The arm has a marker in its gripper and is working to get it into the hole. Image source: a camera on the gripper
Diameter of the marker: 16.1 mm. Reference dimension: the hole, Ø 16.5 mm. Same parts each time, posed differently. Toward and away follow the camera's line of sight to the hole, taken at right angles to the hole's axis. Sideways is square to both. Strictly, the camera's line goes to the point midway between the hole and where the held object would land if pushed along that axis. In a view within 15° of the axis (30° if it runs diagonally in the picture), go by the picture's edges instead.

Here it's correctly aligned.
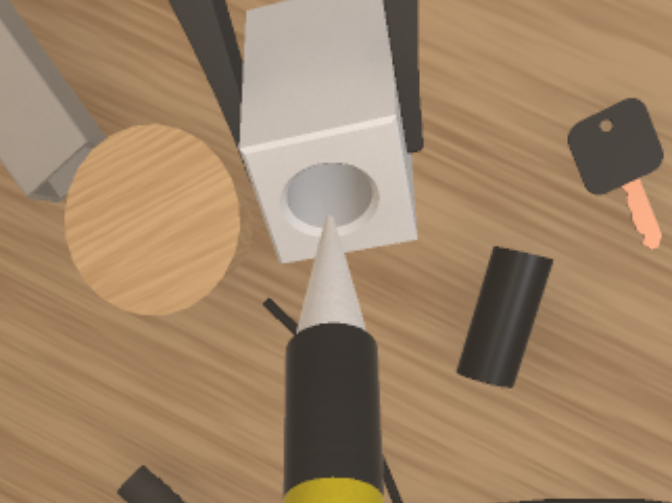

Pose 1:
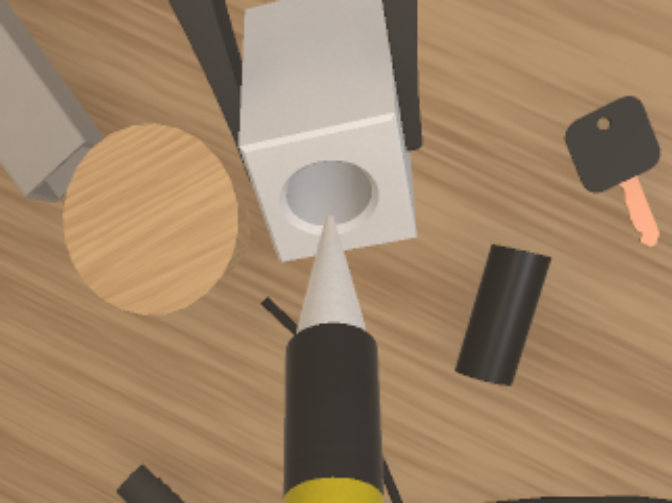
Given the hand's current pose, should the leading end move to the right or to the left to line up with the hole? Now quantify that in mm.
left, 0.1 mm

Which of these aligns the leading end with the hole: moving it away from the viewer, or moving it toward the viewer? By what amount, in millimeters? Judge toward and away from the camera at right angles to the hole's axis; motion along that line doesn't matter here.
0.0 mm

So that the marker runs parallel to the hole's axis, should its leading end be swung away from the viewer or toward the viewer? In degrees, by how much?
0°
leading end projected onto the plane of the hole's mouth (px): (329, 199)

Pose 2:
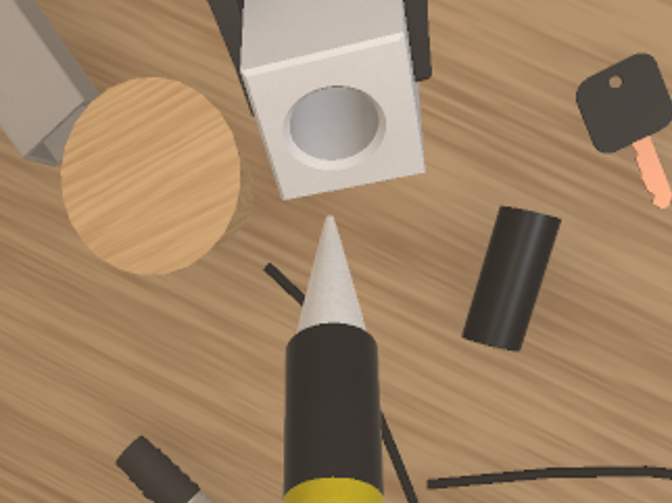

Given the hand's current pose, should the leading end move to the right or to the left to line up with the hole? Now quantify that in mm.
right, 1.1 mm

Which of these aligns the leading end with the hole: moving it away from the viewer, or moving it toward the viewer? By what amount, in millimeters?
toward, 11.7 mm

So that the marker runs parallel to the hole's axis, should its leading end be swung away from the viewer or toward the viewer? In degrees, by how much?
0°
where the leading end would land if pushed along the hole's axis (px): (329, 179)

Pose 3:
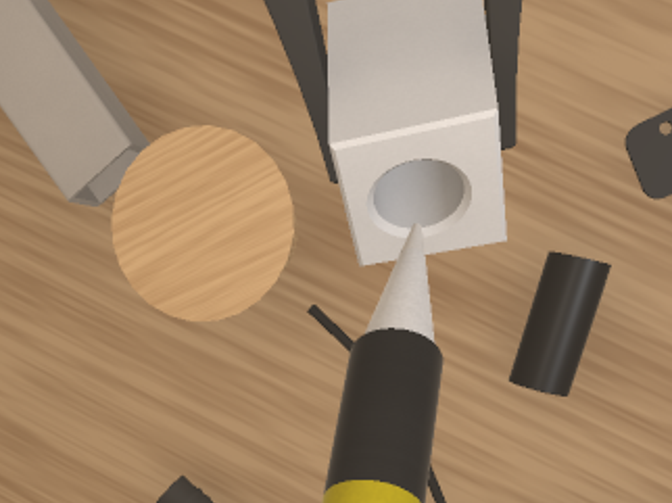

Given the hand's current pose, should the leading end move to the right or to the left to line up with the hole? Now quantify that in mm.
right, 0.7 mm

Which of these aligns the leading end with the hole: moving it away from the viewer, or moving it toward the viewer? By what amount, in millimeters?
toward, 6.0 mm
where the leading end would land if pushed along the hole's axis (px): (416, 224)

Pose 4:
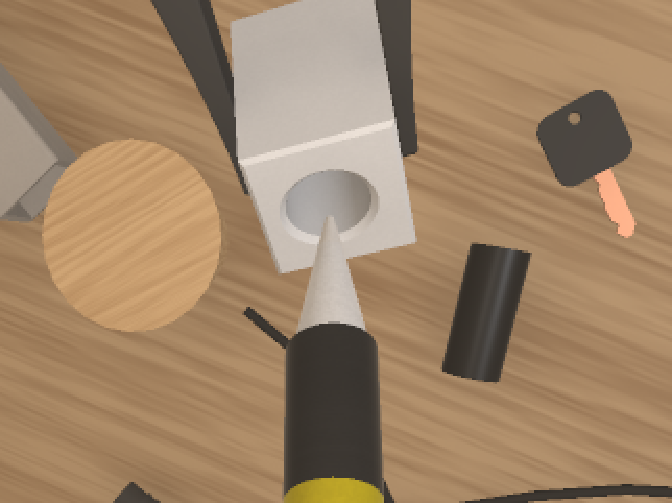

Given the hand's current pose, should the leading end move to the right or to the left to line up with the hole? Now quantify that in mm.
right, 0.1 mm

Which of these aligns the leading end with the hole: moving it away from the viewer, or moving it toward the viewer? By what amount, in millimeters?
toward, 0.2 mm
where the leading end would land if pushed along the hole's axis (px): (328, 209)

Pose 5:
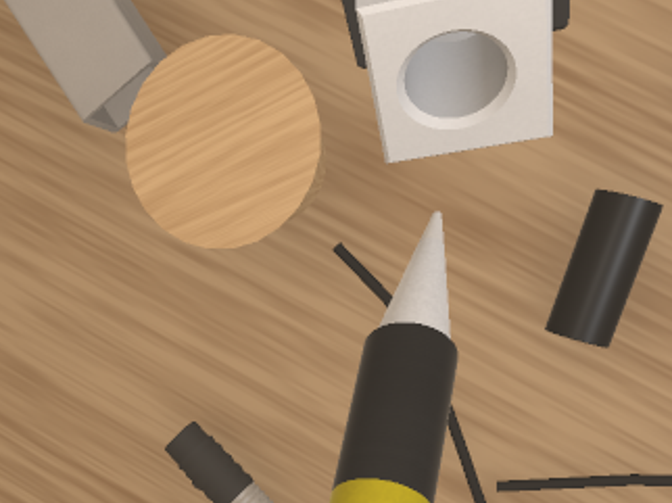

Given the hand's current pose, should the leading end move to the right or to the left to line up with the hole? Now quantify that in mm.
right, 3.6 mm

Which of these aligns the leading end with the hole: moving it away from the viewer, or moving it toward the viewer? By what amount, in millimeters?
toward, 26.1 mm
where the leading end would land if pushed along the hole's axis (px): (436, 203)

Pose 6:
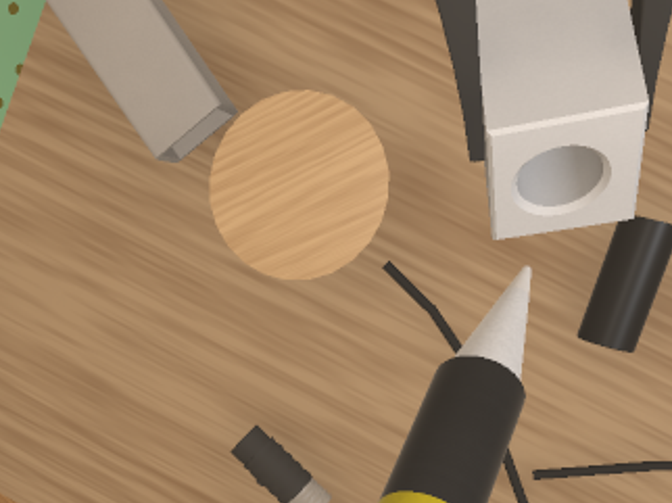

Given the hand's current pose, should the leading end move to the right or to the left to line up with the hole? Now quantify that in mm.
right, 8.2 mm

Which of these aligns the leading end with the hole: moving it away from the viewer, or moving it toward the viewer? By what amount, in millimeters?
away, 3.3 mm

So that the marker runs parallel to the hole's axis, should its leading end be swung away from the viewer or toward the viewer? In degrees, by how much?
toward, 14°
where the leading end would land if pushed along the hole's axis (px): (516, 180)

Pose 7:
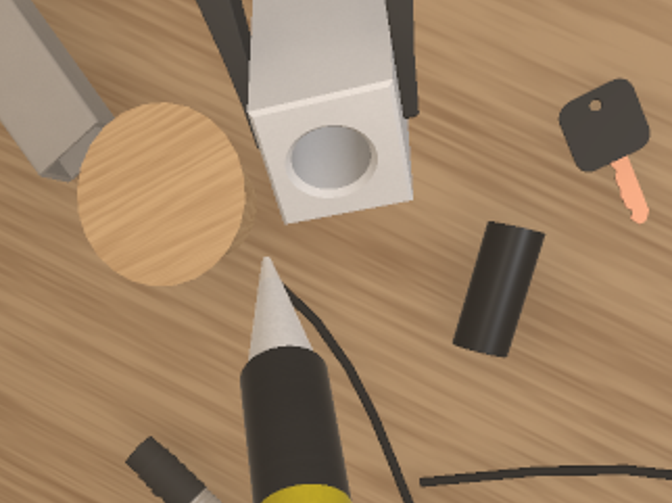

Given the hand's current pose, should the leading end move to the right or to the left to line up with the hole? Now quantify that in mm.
right, 13.0 mm

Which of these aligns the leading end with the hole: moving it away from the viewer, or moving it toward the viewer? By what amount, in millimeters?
toward, 3.8 mm

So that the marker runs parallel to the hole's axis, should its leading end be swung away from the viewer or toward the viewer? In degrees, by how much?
toward, 6°
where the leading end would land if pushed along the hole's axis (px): (268, 178)
